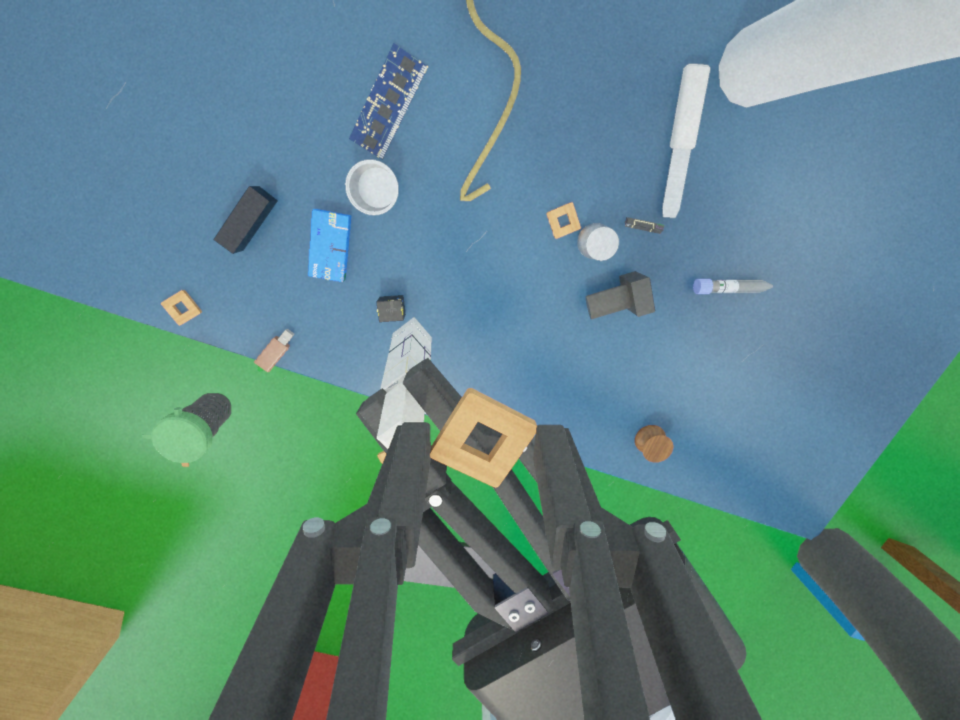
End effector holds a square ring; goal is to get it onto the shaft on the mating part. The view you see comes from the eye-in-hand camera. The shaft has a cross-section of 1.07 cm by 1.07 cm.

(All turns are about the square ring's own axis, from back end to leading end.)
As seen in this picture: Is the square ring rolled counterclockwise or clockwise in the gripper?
Clockwise
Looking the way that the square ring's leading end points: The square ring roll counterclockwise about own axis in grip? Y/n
No
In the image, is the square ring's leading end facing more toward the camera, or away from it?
Away
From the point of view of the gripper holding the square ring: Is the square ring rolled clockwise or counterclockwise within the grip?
Clockwise
